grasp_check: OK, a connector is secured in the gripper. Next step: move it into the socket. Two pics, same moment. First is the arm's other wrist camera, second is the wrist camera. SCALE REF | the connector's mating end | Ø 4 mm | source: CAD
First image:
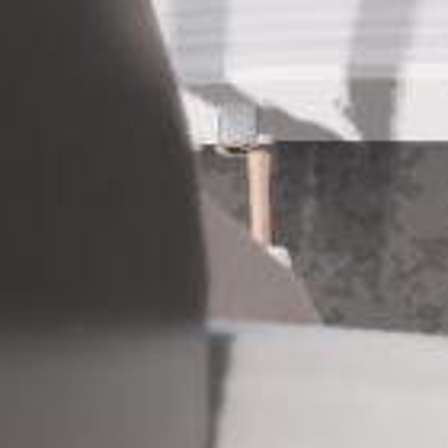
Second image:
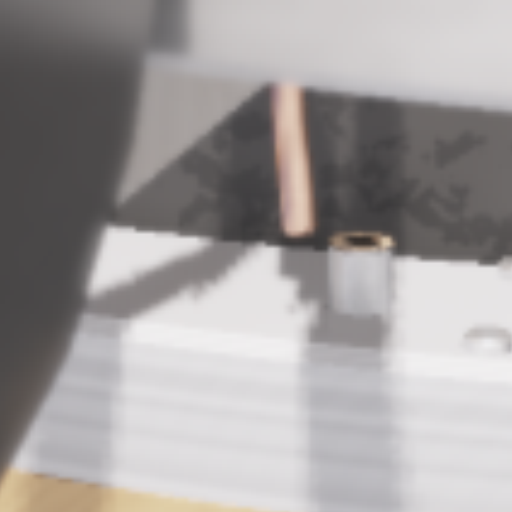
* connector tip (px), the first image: (258, 152)
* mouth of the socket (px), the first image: (236, 150)
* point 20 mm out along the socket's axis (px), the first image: (227, 258)
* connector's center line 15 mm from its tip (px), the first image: (262, 235)
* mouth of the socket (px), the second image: (361, 241)
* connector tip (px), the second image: (301, 232)
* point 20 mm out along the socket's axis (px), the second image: (365, 73)
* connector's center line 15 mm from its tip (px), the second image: (287, 103)
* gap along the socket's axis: 1.8 mm
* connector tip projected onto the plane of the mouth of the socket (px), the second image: (300, 248)
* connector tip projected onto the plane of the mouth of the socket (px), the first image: (258, 142)
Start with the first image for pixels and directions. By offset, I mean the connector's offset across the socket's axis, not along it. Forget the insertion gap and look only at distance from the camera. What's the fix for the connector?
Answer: Move it away from the camera.
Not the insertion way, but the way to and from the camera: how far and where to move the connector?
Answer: 6.6 mm farther from the camera
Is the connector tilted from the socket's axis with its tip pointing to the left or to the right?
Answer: left
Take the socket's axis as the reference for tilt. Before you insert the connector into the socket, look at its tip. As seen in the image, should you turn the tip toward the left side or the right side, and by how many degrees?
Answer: The right side, 7 degrees
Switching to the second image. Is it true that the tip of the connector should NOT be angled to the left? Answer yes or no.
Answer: no
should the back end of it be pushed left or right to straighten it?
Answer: right
